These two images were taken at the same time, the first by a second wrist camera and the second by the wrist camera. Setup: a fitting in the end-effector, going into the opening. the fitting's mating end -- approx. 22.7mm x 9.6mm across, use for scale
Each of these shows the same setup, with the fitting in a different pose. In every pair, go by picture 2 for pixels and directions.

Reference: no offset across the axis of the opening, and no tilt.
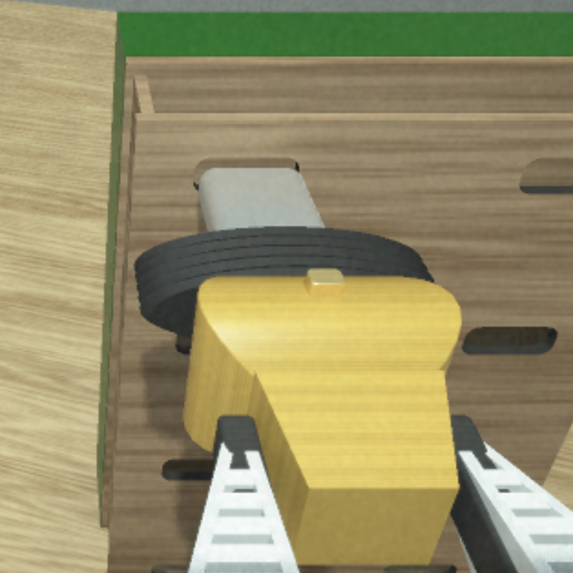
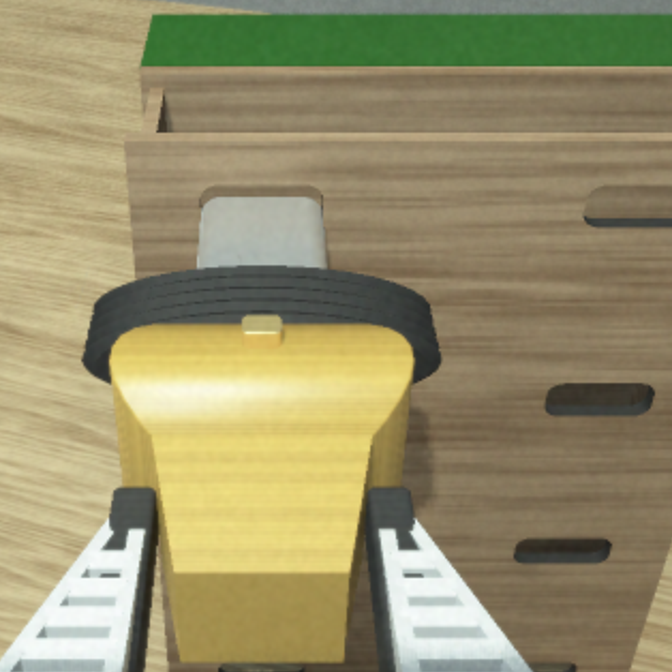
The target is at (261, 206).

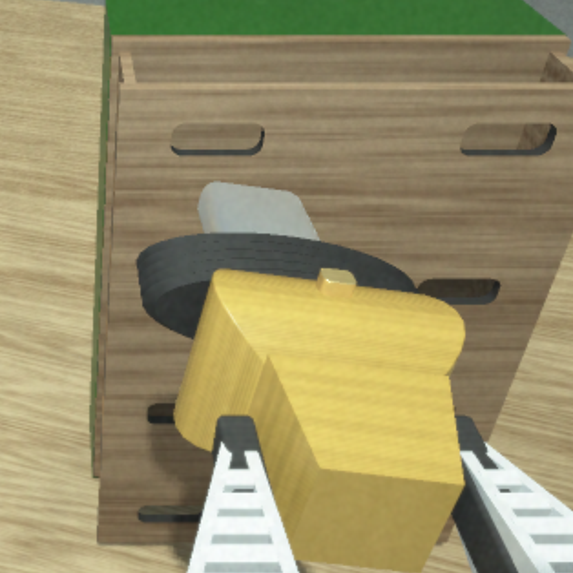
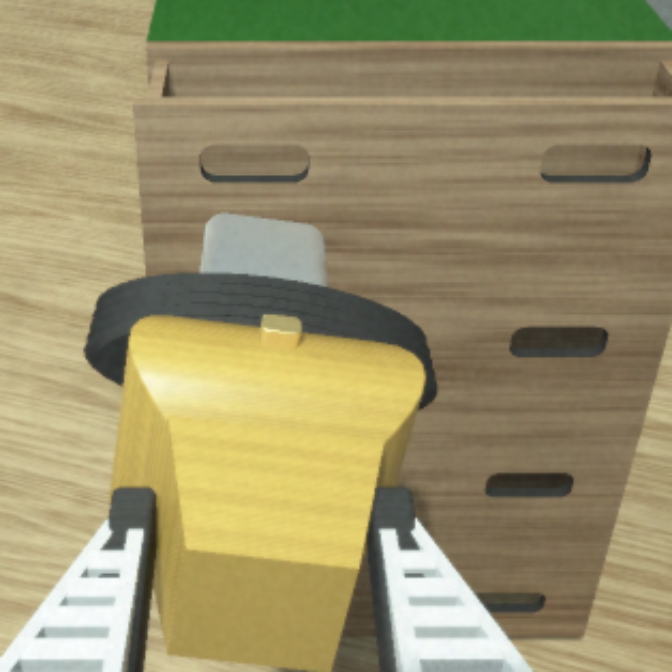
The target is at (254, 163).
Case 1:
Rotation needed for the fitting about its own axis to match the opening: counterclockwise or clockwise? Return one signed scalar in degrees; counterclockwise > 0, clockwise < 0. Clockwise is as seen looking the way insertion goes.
9
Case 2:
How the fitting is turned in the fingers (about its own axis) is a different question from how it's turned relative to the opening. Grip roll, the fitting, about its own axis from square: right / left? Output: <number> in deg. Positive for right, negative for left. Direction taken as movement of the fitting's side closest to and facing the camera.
9
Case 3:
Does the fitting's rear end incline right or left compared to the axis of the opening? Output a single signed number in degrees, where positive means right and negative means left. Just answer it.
0
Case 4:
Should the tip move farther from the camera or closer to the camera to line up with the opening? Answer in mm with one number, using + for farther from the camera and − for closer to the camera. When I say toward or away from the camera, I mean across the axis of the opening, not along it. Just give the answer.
0.9
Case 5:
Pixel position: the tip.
(263, 238)

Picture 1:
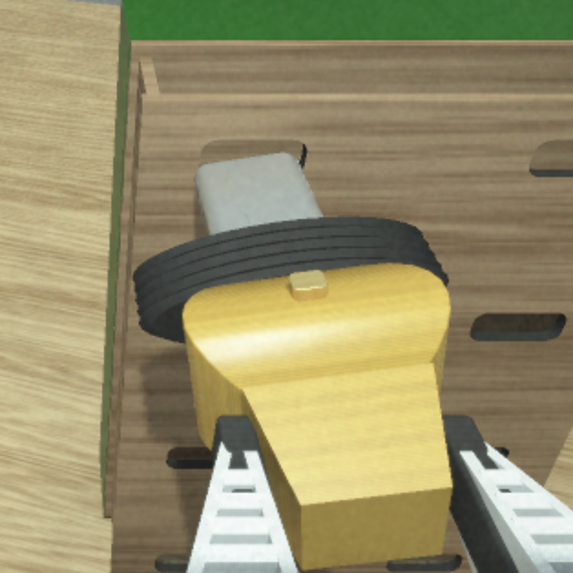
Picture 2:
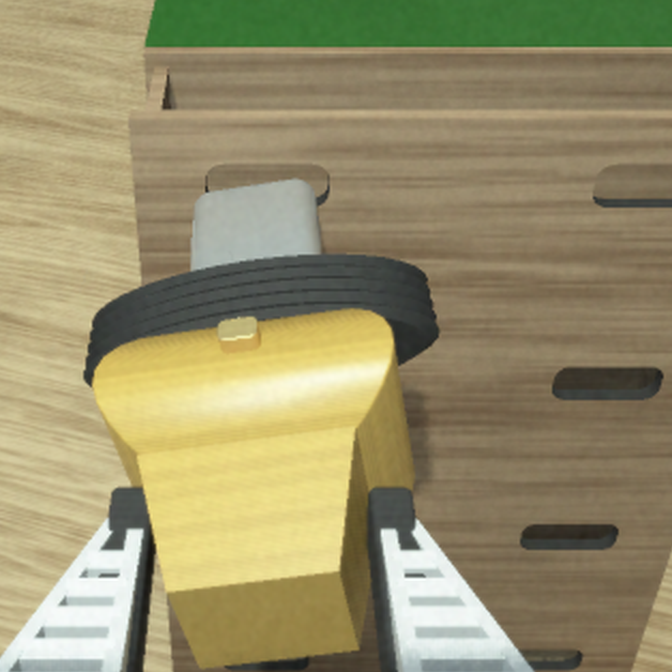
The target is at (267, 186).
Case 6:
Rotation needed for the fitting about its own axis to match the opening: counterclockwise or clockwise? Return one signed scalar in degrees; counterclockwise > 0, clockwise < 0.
-10
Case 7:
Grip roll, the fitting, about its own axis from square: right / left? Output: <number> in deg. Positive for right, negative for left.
-10
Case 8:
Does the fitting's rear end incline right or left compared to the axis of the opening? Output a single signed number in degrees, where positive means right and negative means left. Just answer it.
1
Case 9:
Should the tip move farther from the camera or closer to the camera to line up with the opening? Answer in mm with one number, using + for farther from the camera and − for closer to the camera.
-1.6
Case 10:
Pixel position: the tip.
(255, 203)

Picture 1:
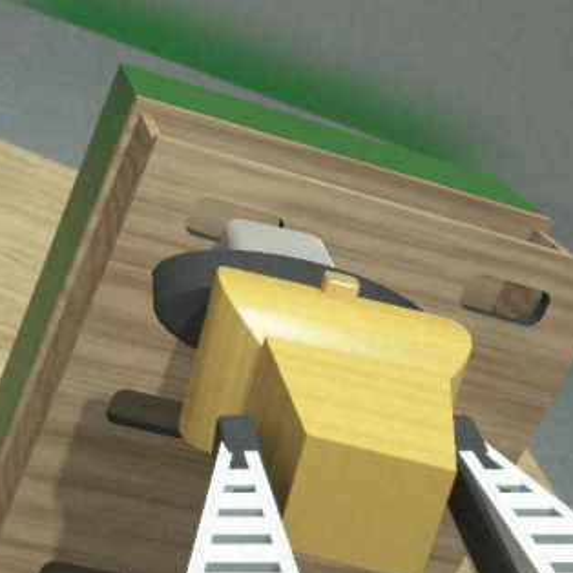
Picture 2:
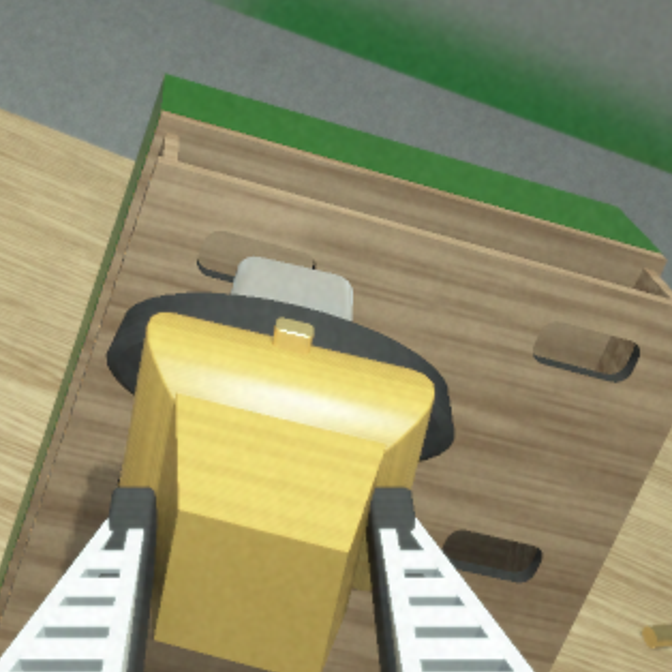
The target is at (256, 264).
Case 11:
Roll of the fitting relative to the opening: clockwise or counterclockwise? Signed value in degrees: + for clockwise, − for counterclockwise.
-8
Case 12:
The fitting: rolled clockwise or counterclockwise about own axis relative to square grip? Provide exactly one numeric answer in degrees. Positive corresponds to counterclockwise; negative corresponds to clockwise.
-11
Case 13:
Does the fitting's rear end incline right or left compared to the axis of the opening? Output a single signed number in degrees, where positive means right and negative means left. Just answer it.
-10
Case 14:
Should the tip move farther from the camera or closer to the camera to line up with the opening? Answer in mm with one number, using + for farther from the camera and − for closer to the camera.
-2.8
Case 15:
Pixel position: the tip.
(293, 286)

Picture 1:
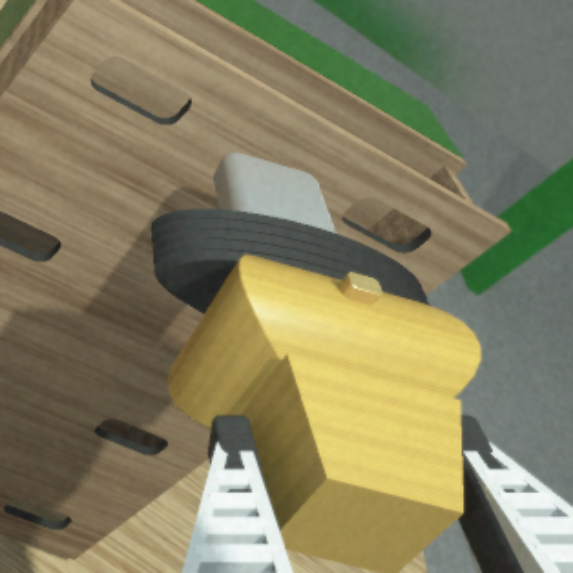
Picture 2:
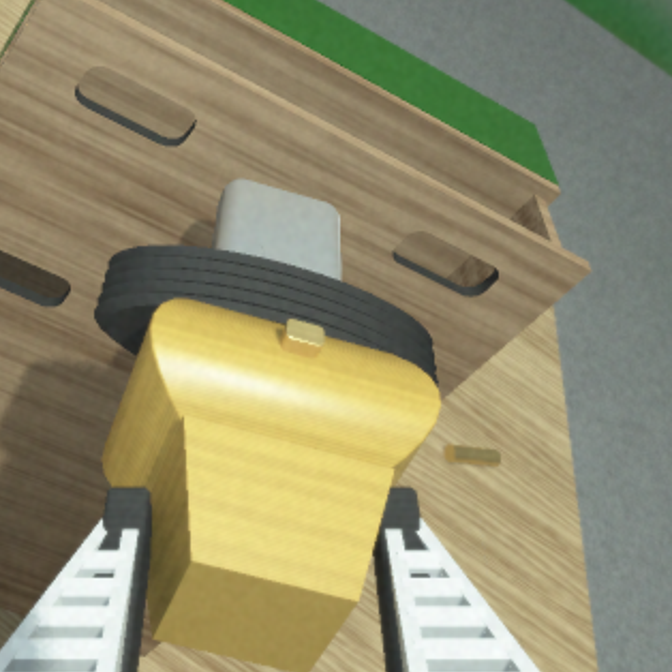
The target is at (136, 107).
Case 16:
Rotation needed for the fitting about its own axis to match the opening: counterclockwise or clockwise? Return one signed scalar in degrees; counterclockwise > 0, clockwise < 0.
-15
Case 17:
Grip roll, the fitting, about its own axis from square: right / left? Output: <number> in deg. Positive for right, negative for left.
17
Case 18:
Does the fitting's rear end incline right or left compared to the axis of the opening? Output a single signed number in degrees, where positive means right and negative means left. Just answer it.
-2
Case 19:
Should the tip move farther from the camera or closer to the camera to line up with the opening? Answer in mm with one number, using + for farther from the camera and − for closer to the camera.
-12.4
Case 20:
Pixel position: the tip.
(279, 208)

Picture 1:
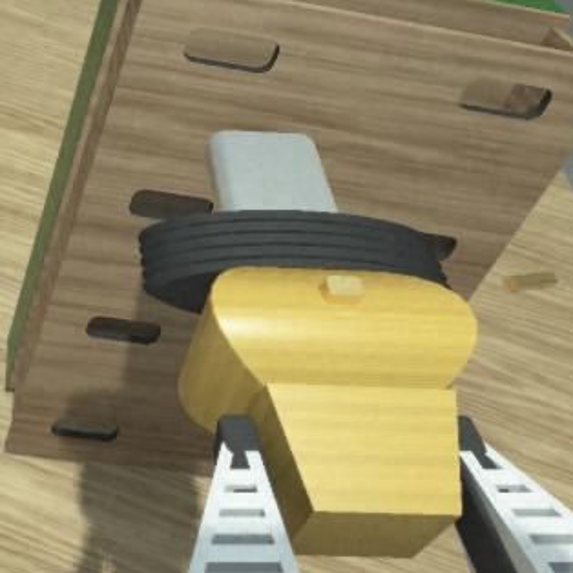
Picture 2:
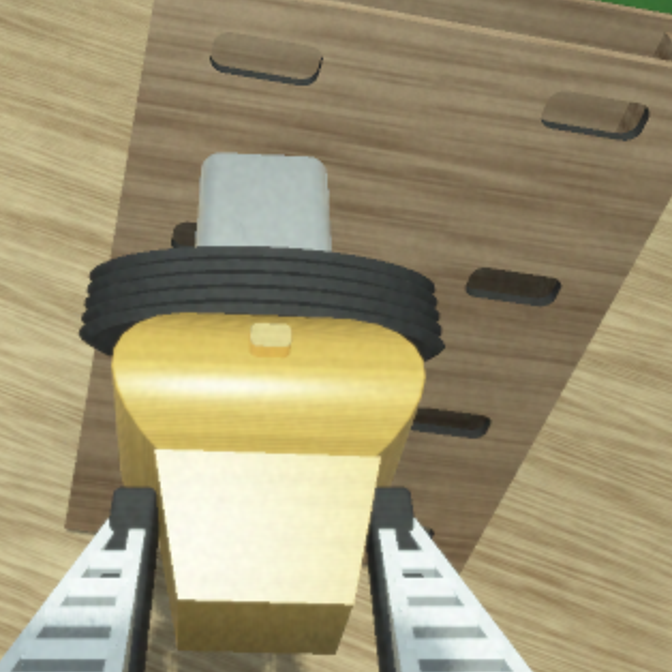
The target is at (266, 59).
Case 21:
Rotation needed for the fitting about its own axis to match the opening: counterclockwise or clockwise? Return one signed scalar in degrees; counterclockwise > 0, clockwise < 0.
-8
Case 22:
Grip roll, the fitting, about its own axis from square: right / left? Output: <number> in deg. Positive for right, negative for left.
4
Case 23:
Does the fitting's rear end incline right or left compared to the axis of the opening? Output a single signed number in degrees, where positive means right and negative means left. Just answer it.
0
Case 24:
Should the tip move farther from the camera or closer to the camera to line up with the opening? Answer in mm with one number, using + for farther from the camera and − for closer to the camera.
-3.8
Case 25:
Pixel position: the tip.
(263, 171)
